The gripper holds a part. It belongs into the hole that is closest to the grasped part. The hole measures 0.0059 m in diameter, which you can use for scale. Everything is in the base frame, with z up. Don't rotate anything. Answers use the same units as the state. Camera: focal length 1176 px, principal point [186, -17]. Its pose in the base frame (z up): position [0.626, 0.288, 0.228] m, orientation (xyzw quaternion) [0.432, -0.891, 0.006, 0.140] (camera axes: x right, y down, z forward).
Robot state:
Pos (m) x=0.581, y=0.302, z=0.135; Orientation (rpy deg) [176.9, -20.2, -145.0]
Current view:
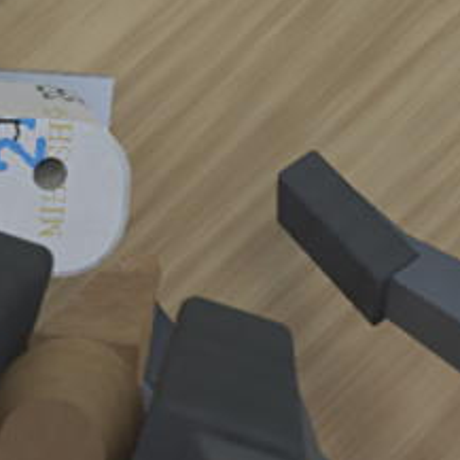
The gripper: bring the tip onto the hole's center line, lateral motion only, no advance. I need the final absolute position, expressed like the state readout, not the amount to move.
x=0.580, y=0.306, z=0.135
